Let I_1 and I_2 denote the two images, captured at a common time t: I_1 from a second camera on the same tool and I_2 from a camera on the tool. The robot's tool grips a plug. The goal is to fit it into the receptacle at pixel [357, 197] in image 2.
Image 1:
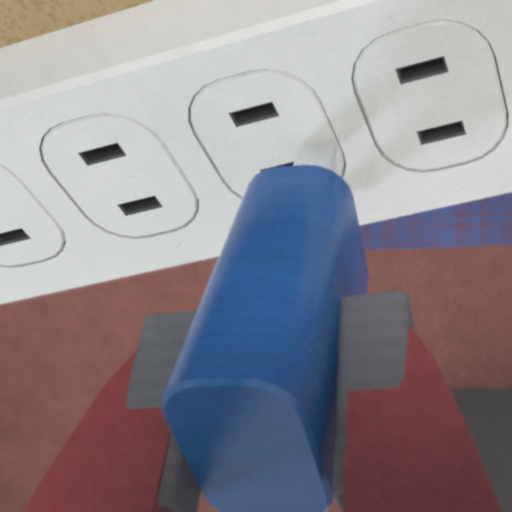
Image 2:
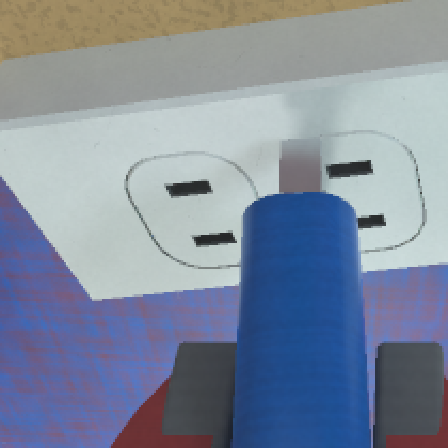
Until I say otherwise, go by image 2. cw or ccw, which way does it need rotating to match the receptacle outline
ccw

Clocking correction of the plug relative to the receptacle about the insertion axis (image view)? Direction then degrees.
CCW 9 deg

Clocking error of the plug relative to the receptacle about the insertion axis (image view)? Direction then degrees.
CW 9 deg

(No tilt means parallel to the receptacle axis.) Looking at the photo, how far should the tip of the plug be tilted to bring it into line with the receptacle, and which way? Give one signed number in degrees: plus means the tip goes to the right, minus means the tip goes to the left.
5°

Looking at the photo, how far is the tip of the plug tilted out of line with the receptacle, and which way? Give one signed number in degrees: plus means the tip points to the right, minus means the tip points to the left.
-5°

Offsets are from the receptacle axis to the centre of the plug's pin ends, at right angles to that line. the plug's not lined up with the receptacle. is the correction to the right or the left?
to the right

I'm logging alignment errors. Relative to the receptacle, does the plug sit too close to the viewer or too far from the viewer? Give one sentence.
It sits too close to the viewer.

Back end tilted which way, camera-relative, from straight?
Away from the camera.

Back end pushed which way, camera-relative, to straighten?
Toward the camera.

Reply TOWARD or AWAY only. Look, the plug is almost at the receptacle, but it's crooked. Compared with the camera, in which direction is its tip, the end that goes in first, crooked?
TOWARD
